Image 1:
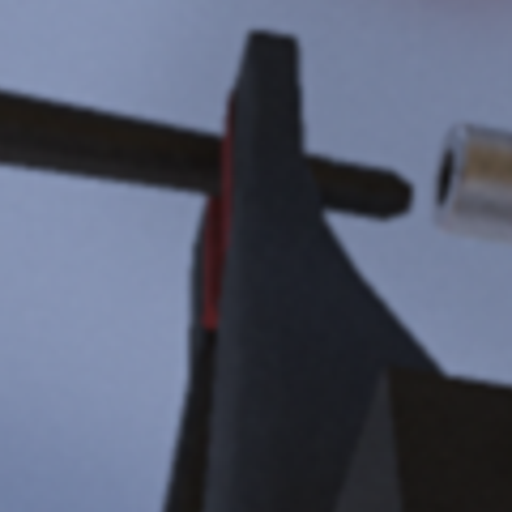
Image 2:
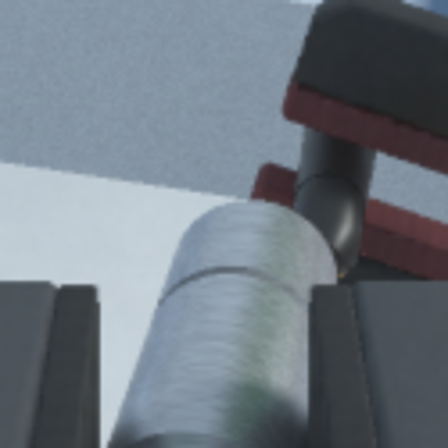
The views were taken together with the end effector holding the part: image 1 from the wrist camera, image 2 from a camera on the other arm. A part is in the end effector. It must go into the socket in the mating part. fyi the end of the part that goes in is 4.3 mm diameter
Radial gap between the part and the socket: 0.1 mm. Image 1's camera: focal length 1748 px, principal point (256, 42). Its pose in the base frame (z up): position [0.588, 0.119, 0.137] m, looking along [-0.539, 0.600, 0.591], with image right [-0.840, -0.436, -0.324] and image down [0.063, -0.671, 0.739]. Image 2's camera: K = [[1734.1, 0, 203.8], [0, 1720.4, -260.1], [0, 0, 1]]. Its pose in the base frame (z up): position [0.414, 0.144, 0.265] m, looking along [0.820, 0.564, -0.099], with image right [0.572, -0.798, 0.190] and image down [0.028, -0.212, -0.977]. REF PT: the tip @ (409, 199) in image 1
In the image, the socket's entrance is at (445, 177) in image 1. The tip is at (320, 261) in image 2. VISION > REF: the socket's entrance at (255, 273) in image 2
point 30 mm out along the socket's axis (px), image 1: (87, 114)
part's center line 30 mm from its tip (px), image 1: (42, 134)
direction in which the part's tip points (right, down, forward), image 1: [0.98, 0.18, 0.12]
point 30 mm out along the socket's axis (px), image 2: (304, 77)
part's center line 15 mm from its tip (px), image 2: (338, 154)
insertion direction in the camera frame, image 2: [-0.15, 0.18, -0.97]
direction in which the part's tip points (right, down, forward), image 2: [-0.14, 0.18, -0.97]
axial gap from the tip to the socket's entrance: 3.3 mm
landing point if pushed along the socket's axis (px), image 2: (315, 288)
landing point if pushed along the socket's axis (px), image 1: (448, 206)
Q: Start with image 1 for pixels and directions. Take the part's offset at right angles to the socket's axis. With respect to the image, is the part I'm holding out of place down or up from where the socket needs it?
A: down
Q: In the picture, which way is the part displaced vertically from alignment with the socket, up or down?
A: Down
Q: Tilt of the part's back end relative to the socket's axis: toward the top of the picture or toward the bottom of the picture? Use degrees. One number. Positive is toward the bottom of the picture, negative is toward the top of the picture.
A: 0
